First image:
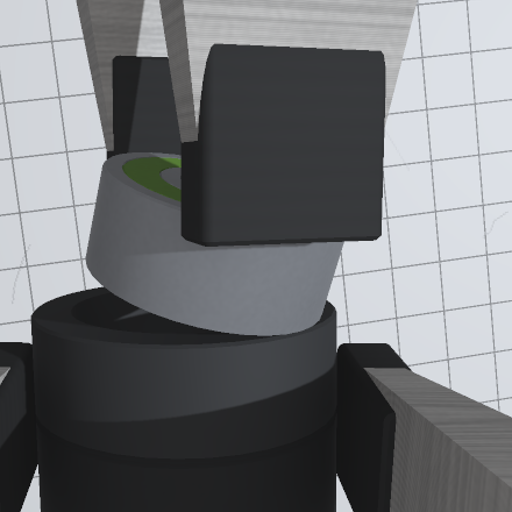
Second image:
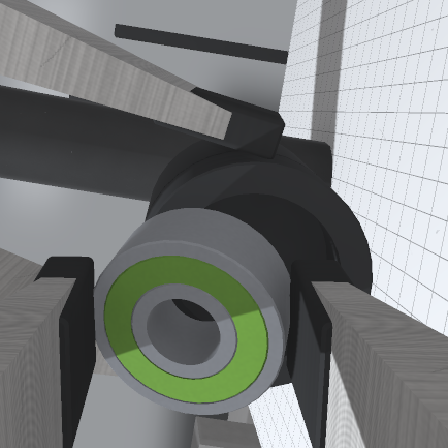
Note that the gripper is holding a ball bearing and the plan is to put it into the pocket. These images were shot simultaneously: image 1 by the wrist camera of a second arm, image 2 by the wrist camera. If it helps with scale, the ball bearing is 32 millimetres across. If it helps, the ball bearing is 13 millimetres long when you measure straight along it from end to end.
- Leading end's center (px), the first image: (204, 278)
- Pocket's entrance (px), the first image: (182, 305)
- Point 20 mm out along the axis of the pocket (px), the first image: (179, 169)
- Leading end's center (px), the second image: (201, 291)
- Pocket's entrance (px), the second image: (252, 280)
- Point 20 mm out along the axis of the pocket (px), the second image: (265, 326)
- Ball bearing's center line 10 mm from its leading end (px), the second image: (187, 322)
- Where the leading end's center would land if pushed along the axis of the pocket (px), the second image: (200, 280)
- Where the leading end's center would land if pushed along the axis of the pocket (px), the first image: (204, 319)
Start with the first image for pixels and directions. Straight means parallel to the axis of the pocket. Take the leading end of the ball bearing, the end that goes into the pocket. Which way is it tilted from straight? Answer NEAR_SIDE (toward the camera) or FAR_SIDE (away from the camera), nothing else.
FAR_SIDE
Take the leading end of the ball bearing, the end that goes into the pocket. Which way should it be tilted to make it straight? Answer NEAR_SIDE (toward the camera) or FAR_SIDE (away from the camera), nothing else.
NEAR_SIDE
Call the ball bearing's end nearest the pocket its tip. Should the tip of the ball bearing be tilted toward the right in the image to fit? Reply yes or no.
yes
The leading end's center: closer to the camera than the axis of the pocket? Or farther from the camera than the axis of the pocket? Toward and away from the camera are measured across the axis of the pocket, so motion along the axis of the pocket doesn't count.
Closer
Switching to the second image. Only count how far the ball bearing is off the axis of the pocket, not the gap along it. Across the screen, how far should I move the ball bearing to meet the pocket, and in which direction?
9.4 mm to the right
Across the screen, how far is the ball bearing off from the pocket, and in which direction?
9.4 mm to the left
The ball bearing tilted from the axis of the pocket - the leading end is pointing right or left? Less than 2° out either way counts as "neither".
Right
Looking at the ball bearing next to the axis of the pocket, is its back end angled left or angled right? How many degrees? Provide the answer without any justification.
Left, 16°
